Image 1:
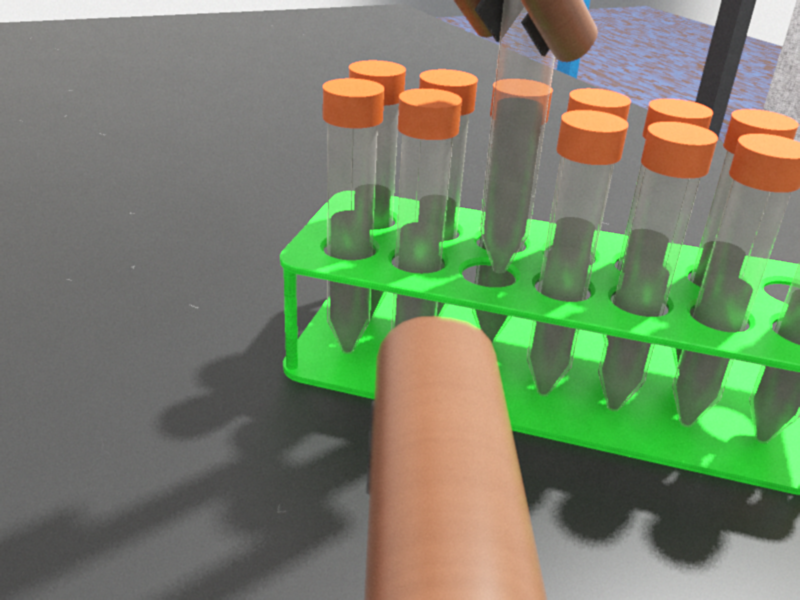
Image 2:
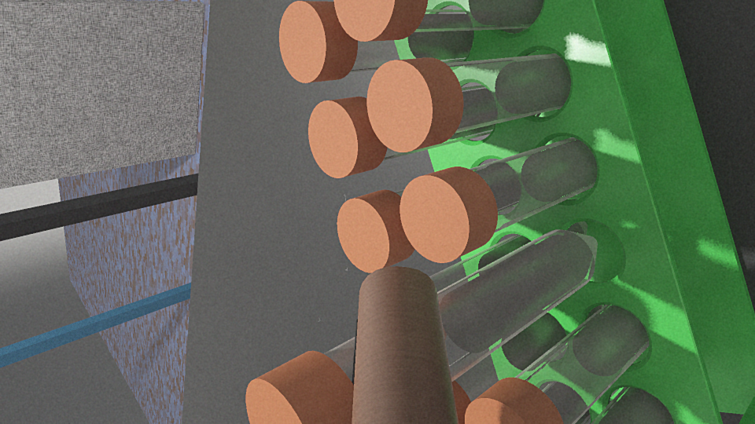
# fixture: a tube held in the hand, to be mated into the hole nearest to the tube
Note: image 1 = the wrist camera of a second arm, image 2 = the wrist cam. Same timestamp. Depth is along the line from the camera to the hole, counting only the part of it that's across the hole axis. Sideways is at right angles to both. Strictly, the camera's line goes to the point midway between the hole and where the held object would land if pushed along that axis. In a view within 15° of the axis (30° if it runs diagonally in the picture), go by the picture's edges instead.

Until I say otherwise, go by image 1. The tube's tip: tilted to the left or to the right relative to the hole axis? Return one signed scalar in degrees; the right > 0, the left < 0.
1
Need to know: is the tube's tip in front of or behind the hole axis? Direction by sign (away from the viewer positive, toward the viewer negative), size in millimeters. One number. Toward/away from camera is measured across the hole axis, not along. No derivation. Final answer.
-4.1
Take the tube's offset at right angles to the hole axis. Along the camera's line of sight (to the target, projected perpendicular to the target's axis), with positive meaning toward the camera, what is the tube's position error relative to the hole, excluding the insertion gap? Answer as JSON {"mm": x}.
{"mm": 4.1}
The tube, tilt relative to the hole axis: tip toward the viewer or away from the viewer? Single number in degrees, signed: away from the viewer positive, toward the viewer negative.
0
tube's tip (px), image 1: (499, 270)
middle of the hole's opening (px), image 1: (489, 271)
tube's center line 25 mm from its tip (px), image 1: (506, 211)
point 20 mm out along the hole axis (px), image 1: (495, 225)
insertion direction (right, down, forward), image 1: [-0.05, 0.85, 0.52]
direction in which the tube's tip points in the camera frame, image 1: [-0.04, 0.86, 0.51]
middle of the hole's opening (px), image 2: (588, 253)
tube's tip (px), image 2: (590, 243)
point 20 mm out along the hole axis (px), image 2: (557, 273)
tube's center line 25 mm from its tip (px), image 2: (550, 268)
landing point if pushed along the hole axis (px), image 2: (595, 240)
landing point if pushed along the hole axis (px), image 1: (498, 278)
